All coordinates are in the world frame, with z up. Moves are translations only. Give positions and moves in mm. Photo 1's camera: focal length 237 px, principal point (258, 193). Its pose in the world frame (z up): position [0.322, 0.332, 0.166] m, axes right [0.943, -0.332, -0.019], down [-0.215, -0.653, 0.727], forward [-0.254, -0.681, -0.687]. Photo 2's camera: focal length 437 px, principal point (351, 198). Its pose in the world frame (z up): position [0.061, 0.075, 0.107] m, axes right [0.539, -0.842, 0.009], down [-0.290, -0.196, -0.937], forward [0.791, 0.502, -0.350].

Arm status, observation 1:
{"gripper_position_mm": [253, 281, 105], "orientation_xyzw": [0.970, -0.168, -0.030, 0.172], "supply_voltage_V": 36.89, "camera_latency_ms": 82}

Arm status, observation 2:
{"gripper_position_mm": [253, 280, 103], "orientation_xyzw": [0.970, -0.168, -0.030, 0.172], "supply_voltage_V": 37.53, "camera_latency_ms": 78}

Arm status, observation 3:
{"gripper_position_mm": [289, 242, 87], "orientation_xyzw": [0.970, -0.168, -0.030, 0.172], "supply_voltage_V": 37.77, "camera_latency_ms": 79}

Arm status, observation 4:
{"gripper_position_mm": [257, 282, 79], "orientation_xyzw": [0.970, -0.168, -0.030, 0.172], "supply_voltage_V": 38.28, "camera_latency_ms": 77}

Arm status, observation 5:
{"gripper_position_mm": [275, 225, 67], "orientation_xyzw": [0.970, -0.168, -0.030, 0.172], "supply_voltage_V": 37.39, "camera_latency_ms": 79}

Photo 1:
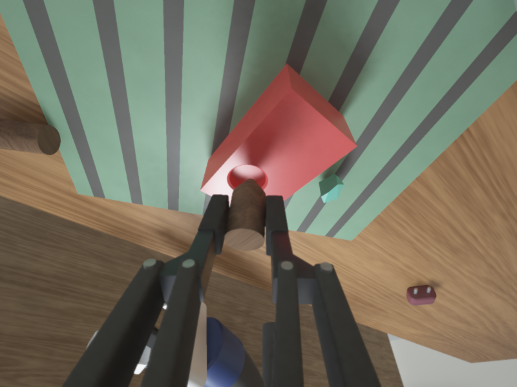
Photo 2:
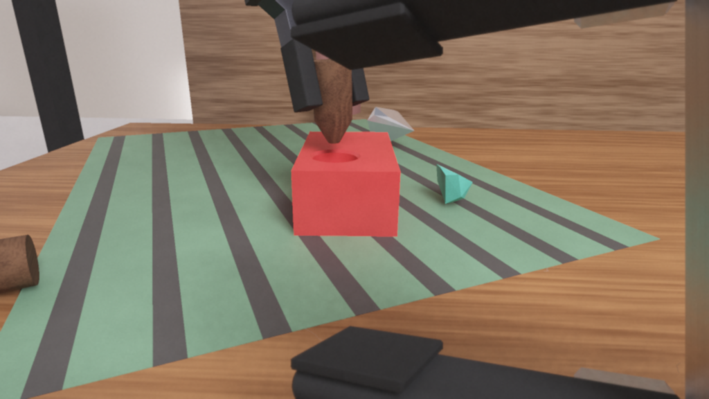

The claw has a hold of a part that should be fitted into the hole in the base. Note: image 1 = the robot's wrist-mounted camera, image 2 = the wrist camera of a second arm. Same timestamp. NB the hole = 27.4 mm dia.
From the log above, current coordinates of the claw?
[275, 225, 67]
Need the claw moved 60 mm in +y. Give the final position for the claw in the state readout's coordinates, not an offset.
[275, 285, 67]
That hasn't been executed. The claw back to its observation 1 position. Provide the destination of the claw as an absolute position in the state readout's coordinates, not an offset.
[253, 281, 105]
